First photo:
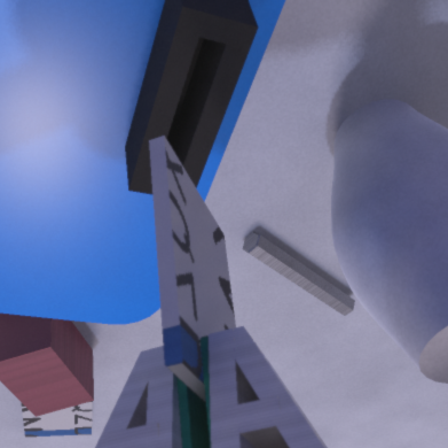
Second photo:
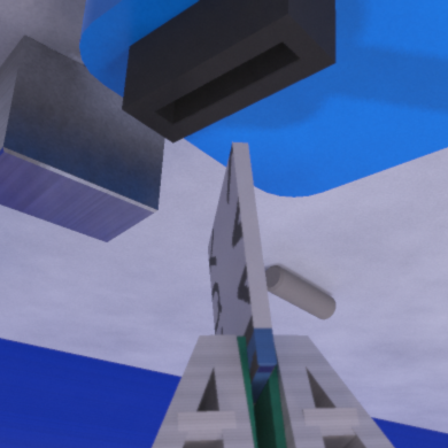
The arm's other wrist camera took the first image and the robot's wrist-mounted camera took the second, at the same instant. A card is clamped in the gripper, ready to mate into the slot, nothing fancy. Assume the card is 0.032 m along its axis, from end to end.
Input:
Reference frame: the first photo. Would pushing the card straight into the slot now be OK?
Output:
Not yet. Swing the card's tail end 3° to the right and 11° toward the viewer, pivoting on its leading end. Roll it 40° clockwise, as seen from its tail end. Shift the card 1.7 mm to the right. Then push it straight in.

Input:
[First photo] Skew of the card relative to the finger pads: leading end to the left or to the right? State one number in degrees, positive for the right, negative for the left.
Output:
0

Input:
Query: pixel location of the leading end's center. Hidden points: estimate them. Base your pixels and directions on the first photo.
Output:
(190, 191)

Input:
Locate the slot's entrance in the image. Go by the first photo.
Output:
(187, 116)

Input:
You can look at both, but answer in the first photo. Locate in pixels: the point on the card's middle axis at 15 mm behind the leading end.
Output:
(199, 280)

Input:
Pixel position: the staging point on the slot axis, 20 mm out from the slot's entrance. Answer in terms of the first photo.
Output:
(203, 195)

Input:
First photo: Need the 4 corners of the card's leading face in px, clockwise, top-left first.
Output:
(149, 139), (164, 134), (224, 233), (211, 237)

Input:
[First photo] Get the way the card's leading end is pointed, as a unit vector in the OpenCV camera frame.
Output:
[-0.10, -0.87, 0.48]

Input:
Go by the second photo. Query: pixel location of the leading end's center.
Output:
(225, 199)

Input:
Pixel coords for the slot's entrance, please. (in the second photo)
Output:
(222, 87)

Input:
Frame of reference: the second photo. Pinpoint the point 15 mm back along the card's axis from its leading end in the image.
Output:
(234, 287)

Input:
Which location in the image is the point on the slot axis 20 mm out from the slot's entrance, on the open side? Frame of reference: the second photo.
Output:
(215, 202)

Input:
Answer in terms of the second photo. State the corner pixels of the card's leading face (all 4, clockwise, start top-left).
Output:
(232, 140), (247, 141), (220, 247), (207, 247)

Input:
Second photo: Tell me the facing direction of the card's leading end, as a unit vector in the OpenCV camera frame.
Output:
[-0.10, -0.87, 0.48]

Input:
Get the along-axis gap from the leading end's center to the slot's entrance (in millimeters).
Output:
19.0

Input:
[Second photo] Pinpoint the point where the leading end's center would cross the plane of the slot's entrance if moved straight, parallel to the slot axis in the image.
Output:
(231, 92)

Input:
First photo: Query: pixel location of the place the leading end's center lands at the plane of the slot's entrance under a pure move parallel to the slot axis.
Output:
(177, 116)
